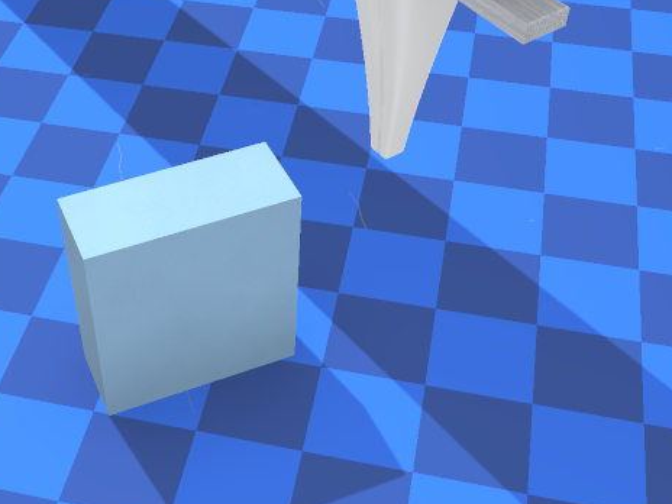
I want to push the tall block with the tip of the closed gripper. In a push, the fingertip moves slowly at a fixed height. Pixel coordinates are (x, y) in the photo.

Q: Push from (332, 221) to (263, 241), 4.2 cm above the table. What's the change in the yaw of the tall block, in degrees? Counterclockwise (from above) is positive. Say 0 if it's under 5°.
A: 0
